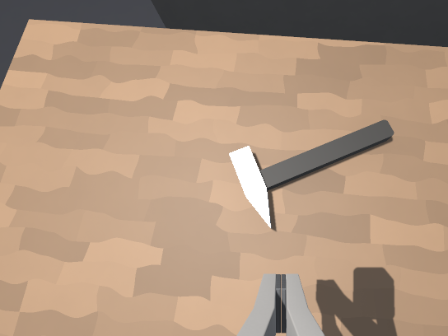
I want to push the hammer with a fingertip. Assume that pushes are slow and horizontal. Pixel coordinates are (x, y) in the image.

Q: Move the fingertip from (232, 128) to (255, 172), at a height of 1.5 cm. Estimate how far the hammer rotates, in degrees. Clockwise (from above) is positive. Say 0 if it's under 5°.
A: 0

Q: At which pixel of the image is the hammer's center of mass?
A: (260, 179)
